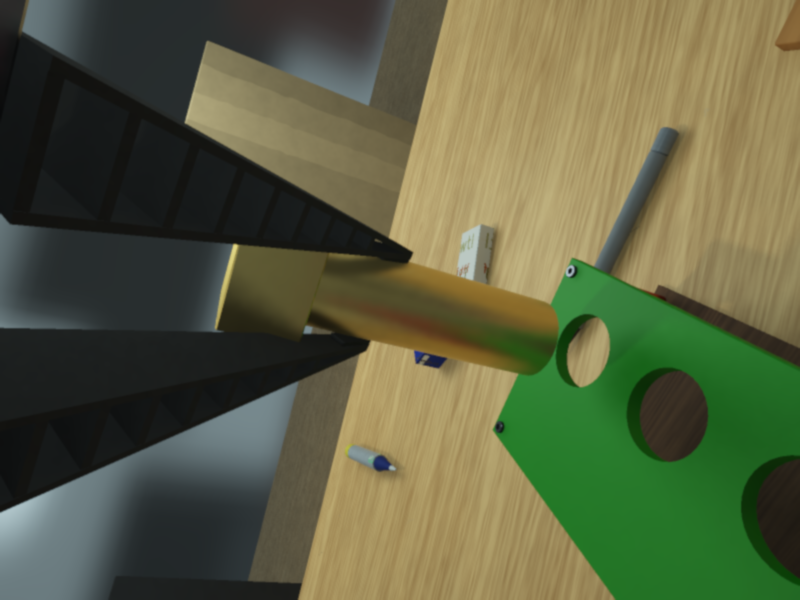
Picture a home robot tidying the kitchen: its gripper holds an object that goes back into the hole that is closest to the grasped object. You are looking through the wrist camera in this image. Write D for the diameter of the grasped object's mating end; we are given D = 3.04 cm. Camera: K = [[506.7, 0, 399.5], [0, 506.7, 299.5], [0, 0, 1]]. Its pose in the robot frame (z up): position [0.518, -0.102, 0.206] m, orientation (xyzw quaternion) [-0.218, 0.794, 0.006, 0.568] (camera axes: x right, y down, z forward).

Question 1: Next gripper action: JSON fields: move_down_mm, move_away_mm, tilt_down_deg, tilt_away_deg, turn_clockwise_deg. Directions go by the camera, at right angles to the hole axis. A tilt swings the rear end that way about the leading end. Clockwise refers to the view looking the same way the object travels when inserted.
{"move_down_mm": -0.1, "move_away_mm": -0.1, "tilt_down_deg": 0, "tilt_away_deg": 0, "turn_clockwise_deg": 0}

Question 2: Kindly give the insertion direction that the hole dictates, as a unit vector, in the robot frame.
[0.00, 0.00, -1.00]

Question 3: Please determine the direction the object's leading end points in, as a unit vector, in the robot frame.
[0.00, 0.00, -1.00]
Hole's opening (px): (580, 350)
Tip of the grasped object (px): (532, 337)
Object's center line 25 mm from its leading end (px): (479, 323)
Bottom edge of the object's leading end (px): (523, 374)
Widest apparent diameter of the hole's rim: 74 px
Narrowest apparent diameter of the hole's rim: 52 px
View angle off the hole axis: 48.9°
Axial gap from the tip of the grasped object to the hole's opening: 24.6 mm
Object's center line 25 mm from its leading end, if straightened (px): (479, 323)
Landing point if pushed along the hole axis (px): (580, 350)
